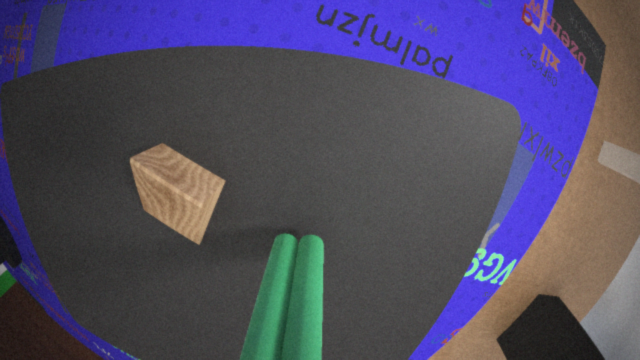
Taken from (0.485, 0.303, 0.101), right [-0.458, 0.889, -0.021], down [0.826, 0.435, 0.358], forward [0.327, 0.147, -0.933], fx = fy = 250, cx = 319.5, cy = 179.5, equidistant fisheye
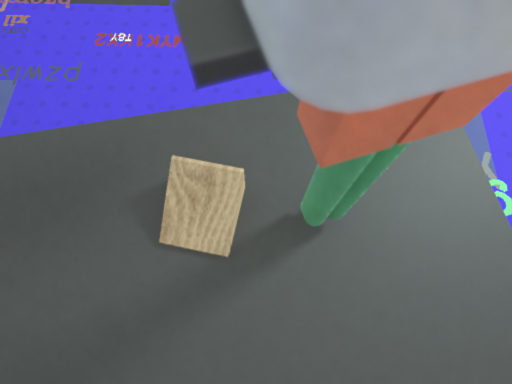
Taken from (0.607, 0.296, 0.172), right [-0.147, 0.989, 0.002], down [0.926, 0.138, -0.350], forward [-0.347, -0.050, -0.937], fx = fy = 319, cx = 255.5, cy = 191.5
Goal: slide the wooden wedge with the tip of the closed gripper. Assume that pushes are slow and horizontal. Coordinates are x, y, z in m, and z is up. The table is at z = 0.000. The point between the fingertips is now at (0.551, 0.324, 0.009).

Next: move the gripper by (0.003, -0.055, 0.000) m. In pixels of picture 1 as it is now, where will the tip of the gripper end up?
(188, 201)

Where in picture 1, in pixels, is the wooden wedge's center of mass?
(175, 194)

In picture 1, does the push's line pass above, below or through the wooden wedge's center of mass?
Through it

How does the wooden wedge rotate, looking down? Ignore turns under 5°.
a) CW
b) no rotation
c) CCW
b

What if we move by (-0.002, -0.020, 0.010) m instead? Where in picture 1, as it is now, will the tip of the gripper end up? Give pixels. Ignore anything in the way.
(254, 238)

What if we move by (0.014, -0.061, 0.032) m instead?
(138, 250)

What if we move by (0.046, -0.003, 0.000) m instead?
(260, 302)

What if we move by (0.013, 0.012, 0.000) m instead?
(310, 275)

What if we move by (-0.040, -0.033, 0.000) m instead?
(266, 136)
